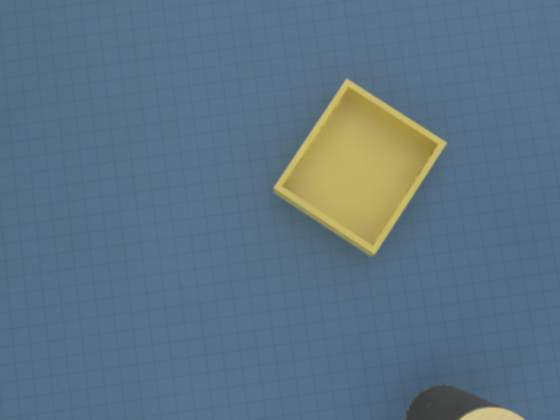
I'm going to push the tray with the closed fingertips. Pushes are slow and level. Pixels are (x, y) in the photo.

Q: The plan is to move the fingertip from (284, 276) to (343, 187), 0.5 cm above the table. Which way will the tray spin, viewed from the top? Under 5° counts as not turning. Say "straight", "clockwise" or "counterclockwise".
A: straight
